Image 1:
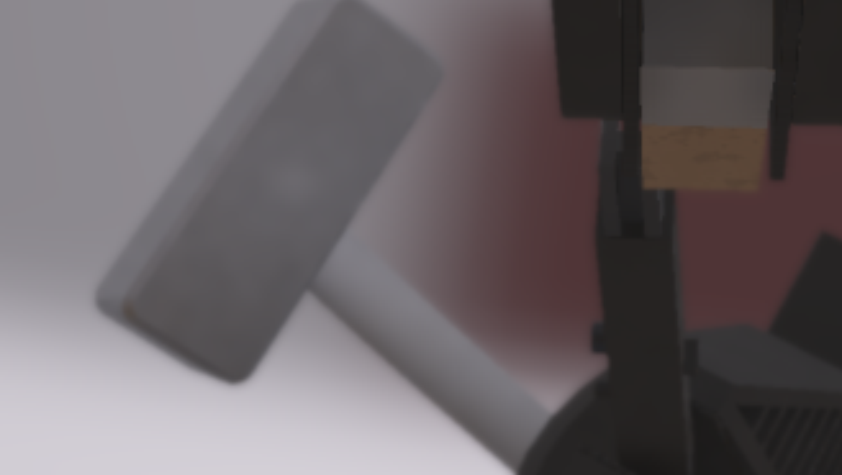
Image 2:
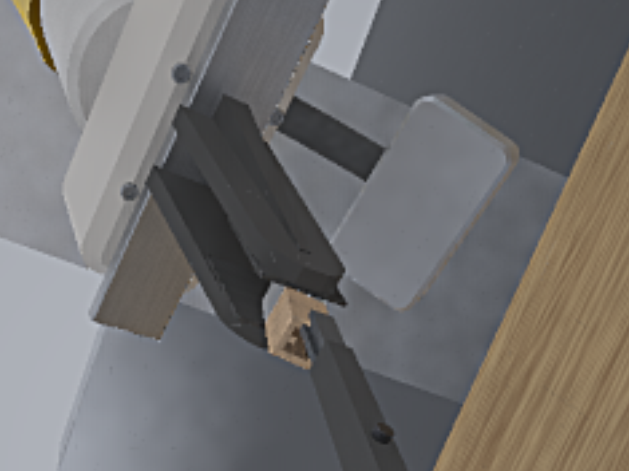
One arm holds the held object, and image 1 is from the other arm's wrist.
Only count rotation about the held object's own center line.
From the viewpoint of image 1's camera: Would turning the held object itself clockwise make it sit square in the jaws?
Yes
